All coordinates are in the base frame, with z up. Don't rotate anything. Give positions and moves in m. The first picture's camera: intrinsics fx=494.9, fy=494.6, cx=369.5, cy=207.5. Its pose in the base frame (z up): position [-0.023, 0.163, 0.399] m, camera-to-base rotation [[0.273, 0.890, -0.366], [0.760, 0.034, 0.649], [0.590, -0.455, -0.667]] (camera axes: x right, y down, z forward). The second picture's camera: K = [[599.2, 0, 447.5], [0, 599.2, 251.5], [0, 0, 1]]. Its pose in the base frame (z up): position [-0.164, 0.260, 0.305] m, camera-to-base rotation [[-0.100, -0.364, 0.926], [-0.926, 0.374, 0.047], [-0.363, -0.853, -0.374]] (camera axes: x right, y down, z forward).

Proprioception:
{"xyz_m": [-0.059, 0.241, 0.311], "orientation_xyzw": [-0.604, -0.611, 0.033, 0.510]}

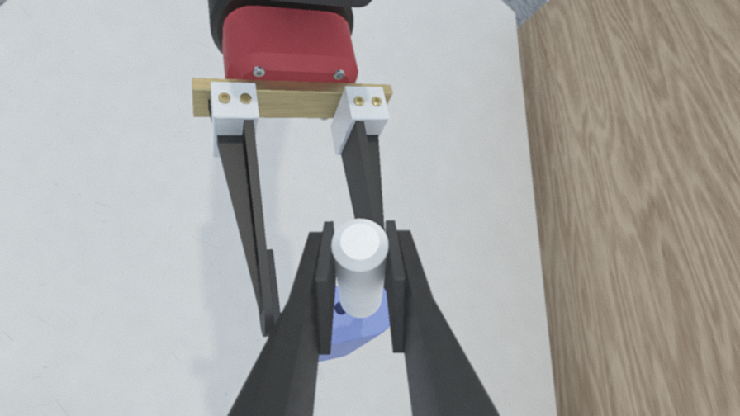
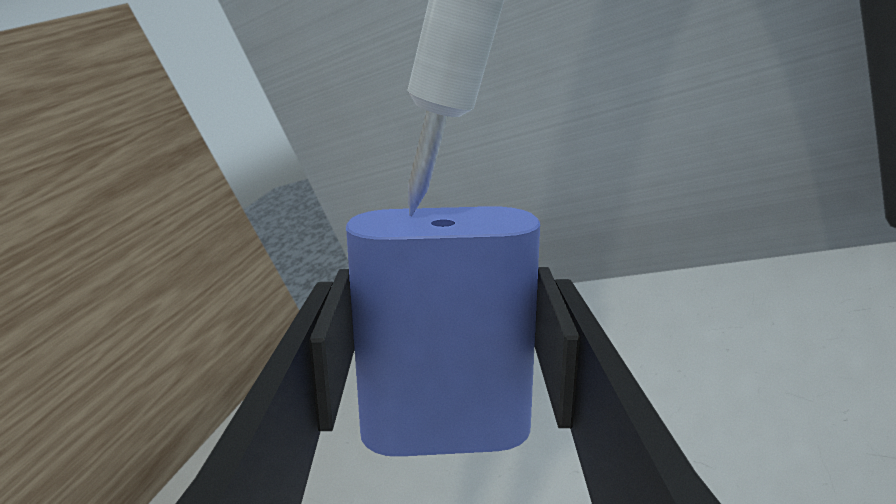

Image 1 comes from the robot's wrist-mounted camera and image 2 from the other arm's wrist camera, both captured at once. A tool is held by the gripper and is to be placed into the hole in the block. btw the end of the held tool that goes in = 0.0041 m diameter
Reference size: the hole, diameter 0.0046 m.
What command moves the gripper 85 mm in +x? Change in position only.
[0.085, 0.000, 0.000]
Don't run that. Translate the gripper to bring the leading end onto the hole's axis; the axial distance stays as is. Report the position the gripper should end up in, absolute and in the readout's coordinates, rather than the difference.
[-0.063, 0.235, 0.309]
